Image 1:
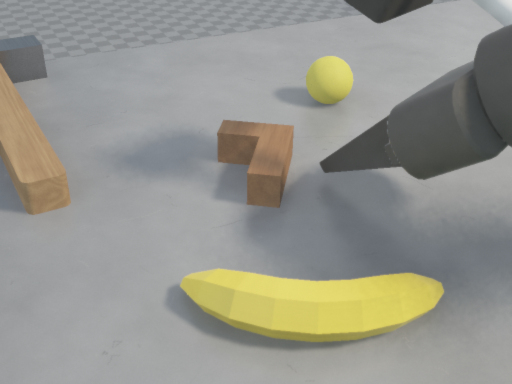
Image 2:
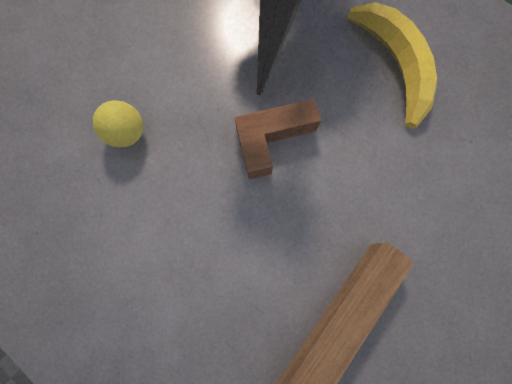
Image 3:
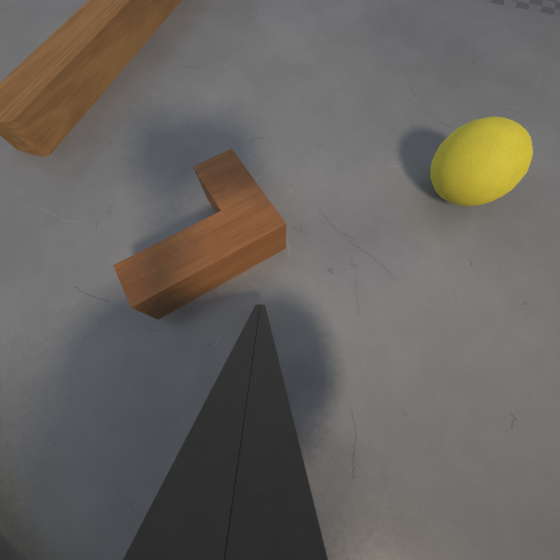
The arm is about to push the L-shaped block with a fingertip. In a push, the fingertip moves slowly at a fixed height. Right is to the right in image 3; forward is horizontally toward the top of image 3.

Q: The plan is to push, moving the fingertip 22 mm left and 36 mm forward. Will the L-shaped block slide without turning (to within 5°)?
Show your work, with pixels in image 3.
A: The push goes from [261, 310] to [219, 242].
In image 3, it goes mostly up.
The center of mass is at [216, 236]. Projected to the push's height, it's at [218, 240].
The push's line passes through the center of mass.
Pushing up, through the center of mass, slides it with almost no turn.
Answer: Yes
